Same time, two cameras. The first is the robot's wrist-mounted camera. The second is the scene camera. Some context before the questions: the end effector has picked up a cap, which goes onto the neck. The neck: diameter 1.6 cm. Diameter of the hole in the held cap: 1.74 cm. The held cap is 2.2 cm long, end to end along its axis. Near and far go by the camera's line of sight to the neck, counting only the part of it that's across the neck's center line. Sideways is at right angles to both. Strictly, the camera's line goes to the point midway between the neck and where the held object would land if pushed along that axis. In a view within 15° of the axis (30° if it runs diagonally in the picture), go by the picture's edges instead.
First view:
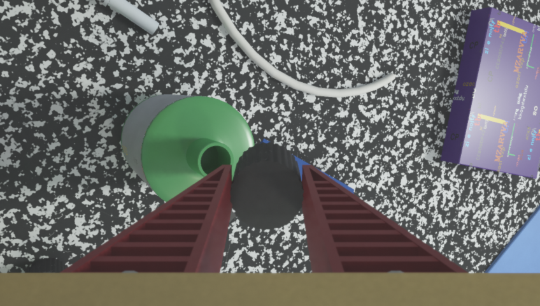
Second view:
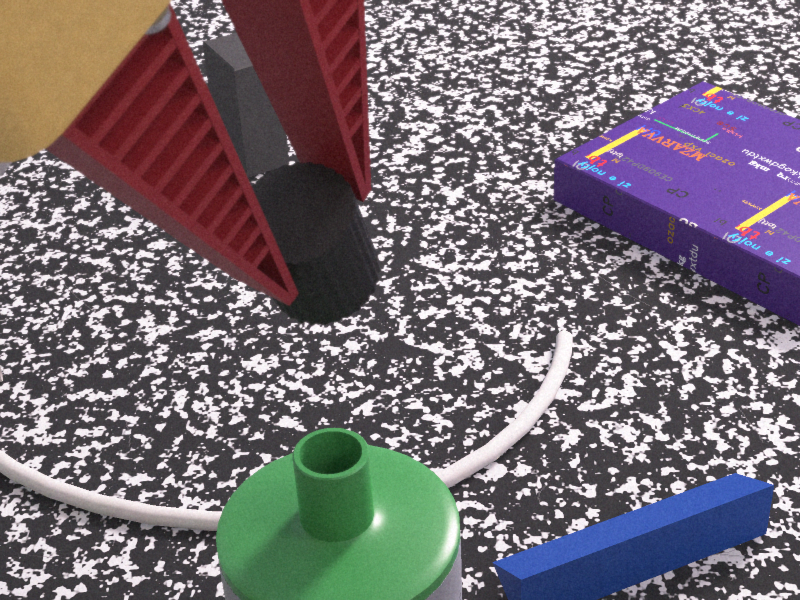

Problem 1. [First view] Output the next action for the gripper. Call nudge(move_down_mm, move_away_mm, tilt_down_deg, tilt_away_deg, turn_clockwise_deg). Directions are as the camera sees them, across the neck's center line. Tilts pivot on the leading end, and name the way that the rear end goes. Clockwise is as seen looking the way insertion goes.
nudge(3.4, -3.7, -17, 19, 0)
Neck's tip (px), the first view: (215, 161)
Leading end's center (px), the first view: (267, 173)
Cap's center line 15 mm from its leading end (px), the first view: (267, 187)
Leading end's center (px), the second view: (324, 275)
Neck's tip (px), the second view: (330, 452)
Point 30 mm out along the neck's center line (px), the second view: (319, 338)
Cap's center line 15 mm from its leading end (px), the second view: (305, 234)
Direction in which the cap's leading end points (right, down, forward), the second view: [0.19, 0.49, 0.85]
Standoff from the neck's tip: 41.5 mm
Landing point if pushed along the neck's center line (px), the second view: (339, 436)
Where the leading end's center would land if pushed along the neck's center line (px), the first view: (227, 157)
